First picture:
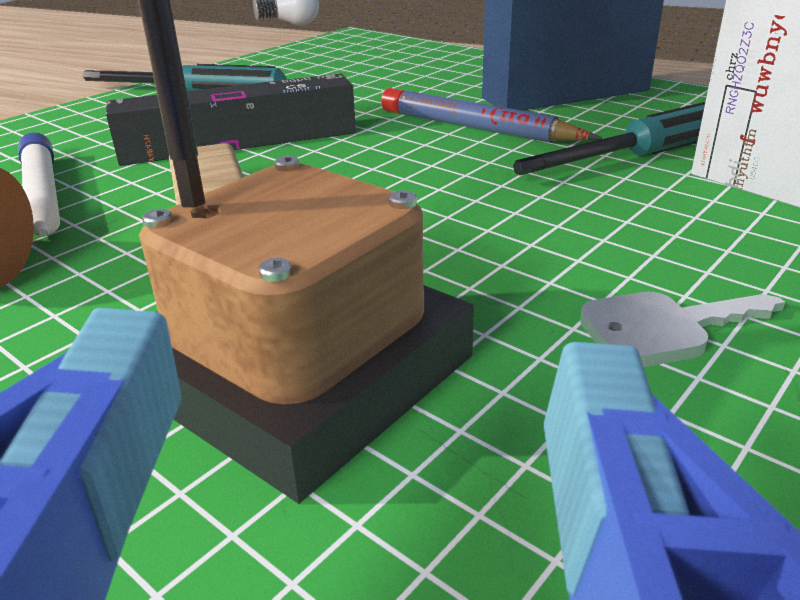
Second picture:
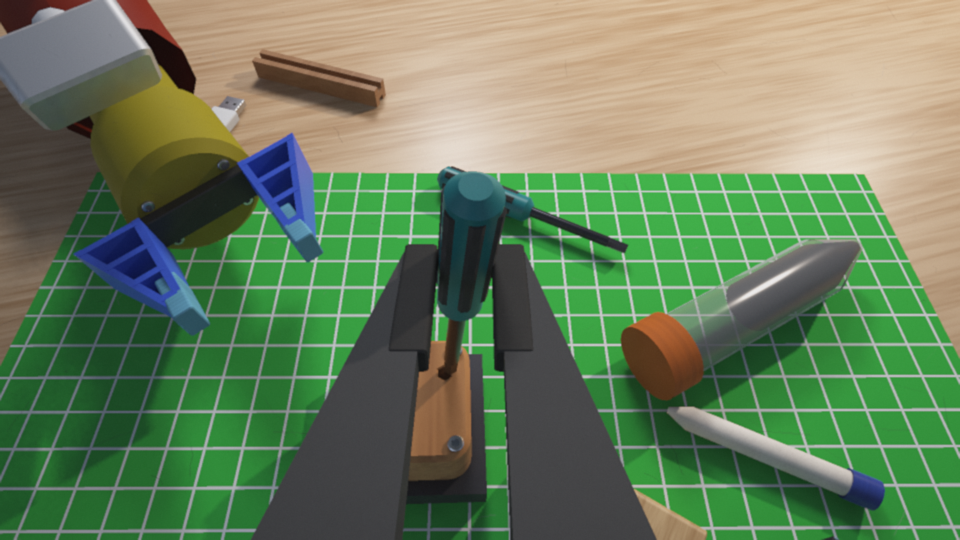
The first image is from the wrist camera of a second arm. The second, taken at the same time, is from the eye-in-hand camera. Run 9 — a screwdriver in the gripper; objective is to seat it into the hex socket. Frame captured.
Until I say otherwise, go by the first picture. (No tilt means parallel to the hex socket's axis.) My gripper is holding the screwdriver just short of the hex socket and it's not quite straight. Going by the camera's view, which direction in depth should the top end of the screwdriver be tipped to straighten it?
Toward the camera

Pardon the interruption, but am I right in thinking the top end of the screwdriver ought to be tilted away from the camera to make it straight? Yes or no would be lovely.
No

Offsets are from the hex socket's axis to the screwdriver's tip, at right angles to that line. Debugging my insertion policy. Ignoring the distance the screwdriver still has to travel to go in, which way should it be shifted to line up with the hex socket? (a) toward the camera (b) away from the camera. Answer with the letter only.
a

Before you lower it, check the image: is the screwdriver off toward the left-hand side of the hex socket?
Yes

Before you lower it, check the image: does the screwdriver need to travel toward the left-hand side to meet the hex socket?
No
